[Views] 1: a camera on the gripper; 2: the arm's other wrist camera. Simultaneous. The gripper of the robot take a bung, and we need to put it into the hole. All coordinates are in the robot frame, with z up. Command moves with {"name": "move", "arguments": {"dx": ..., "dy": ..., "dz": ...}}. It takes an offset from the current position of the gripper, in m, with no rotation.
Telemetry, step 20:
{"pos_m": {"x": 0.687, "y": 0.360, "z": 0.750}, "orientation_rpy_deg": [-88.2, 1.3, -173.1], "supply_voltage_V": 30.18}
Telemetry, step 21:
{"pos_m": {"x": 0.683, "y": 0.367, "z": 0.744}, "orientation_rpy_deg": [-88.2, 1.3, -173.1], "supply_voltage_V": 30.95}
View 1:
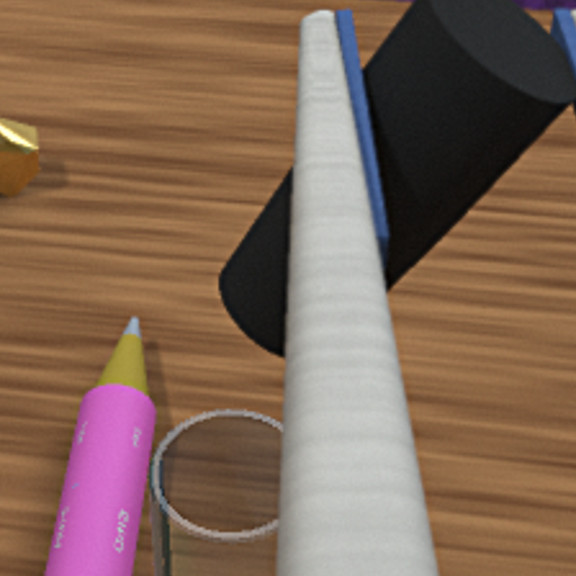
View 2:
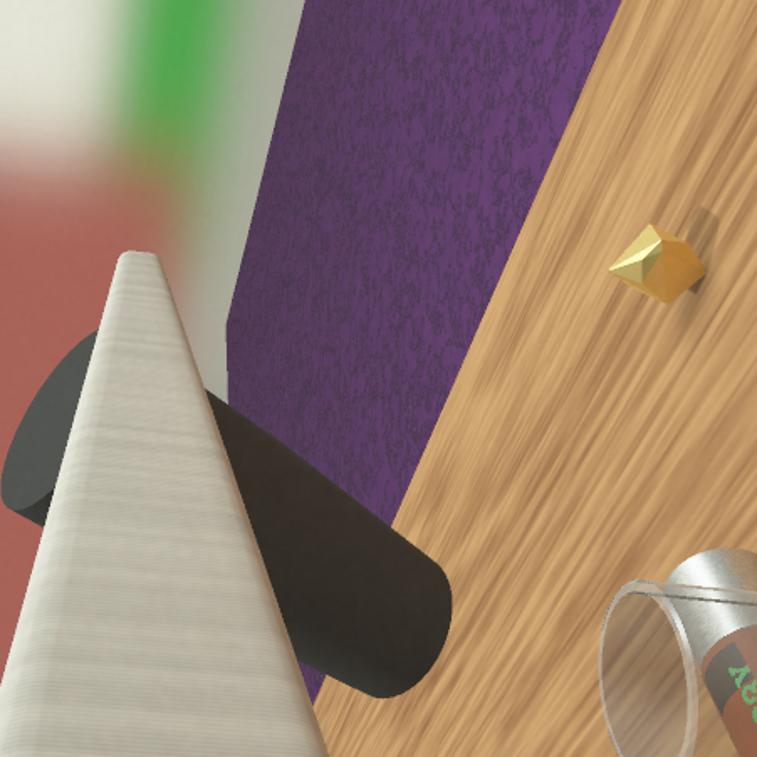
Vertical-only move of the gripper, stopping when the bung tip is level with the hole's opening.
{"name": "move", "arguments": {"dx": 0.000, "dy": 0.000, "dz": -0.029}}
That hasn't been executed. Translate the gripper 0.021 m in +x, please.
{"name": "move", "arguments": {"dx": 0.021, "dy": 0.000, "dz": 0.000}}
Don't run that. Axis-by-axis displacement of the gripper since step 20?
{"x": -0.004, "y": 0.007, "z": -0.006}
